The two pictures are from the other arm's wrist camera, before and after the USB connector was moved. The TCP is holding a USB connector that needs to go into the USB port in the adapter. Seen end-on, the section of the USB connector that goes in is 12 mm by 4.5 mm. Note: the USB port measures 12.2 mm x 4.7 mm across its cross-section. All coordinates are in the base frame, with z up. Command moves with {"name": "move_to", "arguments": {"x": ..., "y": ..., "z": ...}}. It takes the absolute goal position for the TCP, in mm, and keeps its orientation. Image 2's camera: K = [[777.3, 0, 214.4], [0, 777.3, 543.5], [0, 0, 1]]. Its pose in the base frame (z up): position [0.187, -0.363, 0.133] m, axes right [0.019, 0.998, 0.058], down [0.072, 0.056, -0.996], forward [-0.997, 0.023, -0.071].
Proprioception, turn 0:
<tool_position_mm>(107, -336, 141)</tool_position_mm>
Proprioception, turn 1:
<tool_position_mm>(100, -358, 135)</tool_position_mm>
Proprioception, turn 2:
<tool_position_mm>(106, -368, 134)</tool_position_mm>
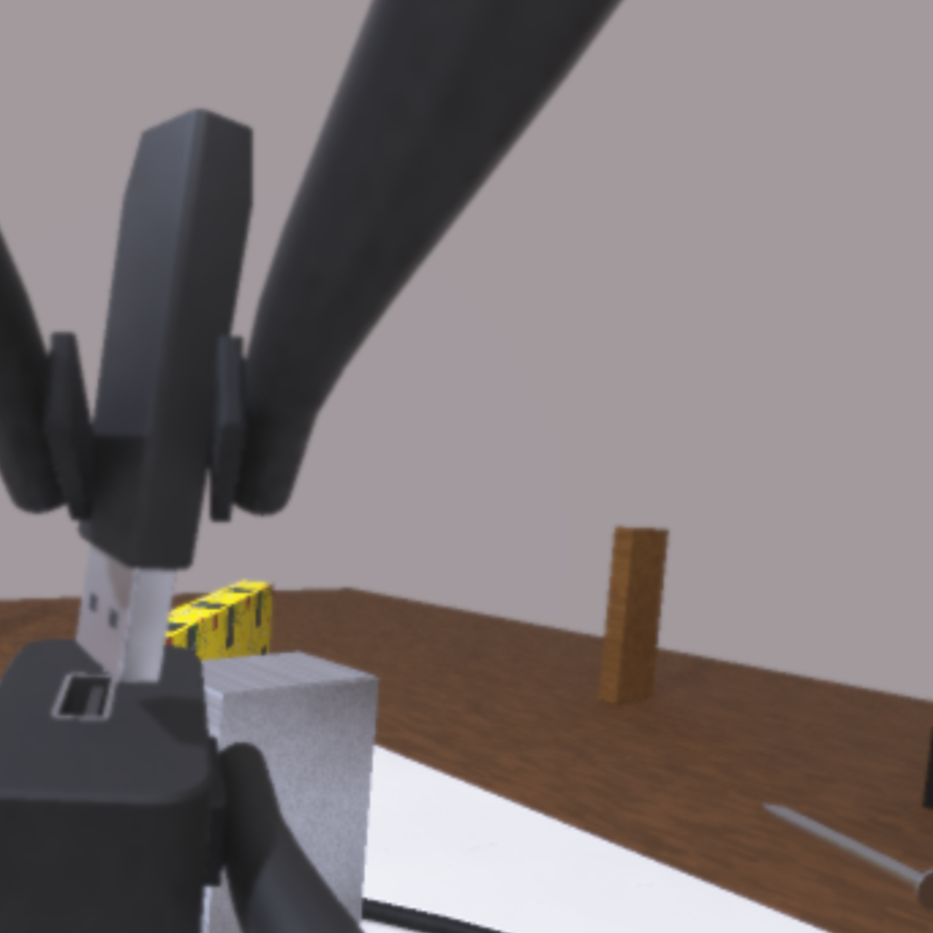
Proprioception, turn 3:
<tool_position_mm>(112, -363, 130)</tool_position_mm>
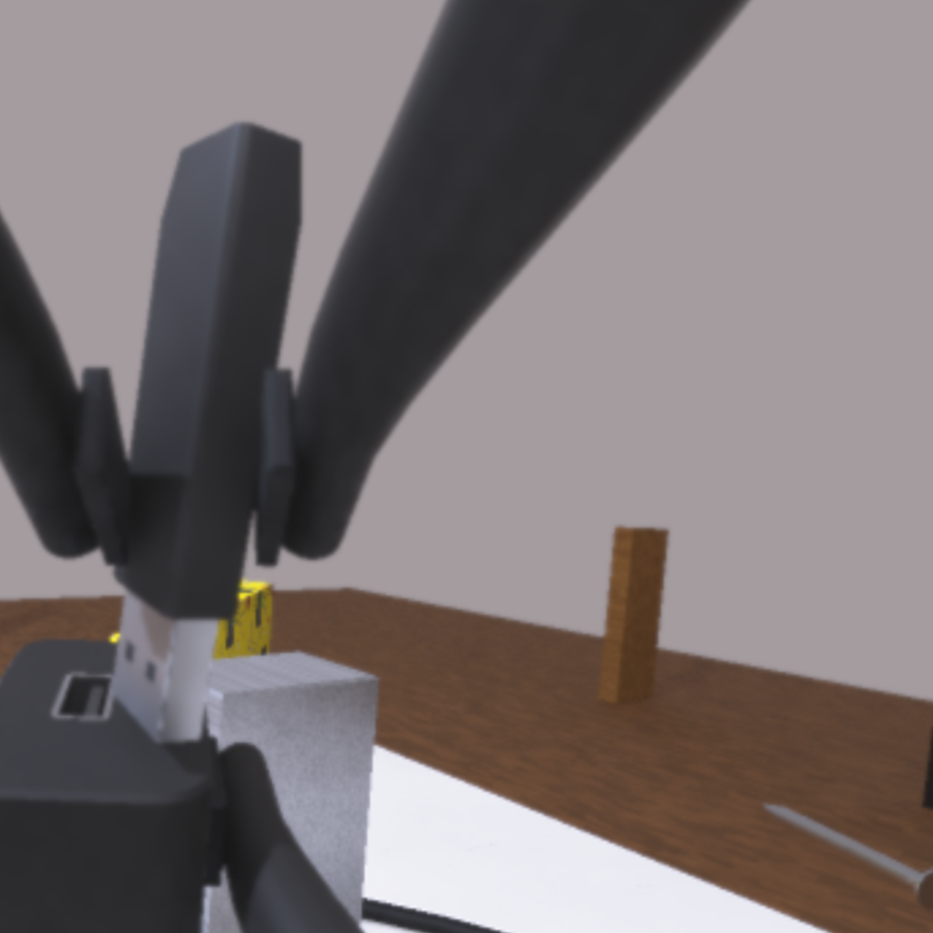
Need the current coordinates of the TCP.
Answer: (112, -363, 130)
